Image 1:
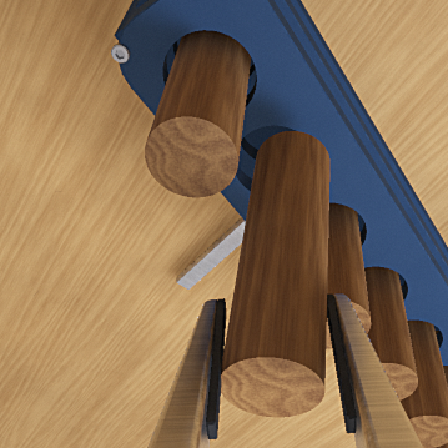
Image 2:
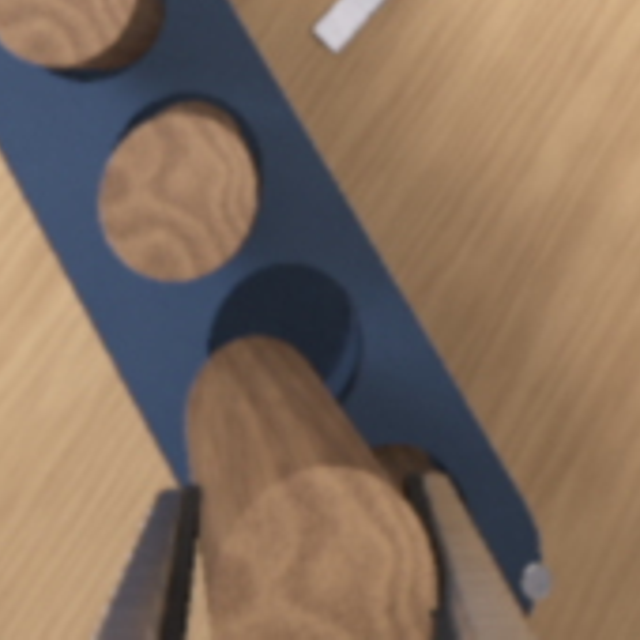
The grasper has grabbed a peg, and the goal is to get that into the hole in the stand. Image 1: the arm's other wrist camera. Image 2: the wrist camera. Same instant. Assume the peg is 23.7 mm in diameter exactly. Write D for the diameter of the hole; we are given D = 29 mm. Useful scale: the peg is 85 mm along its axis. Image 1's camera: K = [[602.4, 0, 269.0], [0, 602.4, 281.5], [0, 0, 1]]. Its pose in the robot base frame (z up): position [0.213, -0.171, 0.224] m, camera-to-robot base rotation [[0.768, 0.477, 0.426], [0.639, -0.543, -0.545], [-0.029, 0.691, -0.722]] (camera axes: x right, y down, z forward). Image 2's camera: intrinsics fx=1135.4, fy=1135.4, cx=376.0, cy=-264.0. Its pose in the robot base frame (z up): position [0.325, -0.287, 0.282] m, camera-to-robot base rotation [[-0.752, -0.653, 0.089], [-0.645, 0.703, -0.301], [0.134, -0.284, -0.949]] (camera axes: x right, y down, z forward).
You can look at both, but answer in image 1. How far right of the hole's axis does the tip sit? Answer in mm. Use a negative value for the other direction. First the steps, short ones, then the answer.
Tip at (292, 163), hole at (274, 163)
Gap along the axis ≈ 11.5 mm
Pushed straight in, it lands at (292, 144)
Its miss has a component of 17.7 px right
Scale that way ≈ 2.96 px/mm
Offset = 17.7 / 2.96 = 6.0 mm
Final answer: 6.0

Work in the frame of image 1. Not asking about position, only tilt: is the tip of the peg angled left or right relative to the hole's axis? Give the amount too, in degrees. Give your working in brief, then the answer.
Tip at (292, 163)
50 mm back along its center line: (282, 275)
If it were straight, that would be at (292, 268)
The difference has a component of 10.2 px left
At about 3.83 px/mm, that's 10.2 / 3.83 = 2.7 mm
Its tail end leans asin(2.7 / 50) = 3° that way, so its tip points right
Final answer: right, 3 degrees

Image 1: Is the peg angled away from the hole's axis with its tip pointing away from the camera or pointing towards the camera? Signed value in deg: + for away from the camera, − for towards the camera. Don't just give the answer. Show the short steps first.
If it were straight, the peg would be seen about 33° from end-on
It's seen about 35° from end-on
Its tail end leans 35 - 33 = 2° away from the camera, so its tip points towards the camera
Final answer: -2

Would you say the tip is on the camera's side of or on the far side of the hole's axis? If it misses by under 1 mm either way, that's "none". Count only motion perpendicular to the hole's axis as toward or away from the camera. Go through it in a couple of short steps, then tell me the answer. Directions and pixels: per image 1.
Image 1: tip at (292, 163), hole at (274, 163)
Image 2: tip at (253, 413), hole at (285, 347)
Let g be the gap along the axis, d the offset away from image 1's camera, and s the offset to the right in image 1
s ≈ 6.0 mm
In image 1 it looks -0.5 mm out along the axis: 0.54 g + 0.84 d - 0.02 s = -0.5
In image 2 it looks 7.8 mm out along the axis: 0.21 g - 0.93 d - 0.3 s = 7.8
Solving: g = 11.4 mm, d = -7.8 mm
Final answer: camera's side
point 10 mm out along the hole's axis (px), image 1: (274, 180)
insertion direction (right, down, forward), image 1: [0.03, -0.69, 0.72]
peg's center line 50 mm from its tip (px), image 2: (286, 497)
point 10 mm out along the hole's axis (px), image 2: (289, 360)
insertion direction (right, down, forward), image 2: [-0.13, 0.28, 0.95]
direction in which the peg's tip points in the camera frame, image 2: [-0.19, 0.33, 0.93]
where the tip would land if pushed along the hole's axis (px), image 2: (251, 395)

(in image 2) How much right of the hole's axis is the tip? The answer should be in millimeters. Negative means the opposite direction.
-6.1

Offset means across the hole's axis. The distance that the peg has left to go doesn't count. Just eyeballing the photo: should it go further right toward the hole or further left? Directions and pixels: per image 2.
It should go further right.

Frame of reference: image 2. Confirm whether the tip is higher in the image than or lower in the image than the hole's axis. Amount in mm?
lower, 7.6 mm

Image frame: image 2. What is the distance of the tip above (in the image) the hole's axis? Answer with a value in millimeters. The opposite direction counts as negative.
-7.6
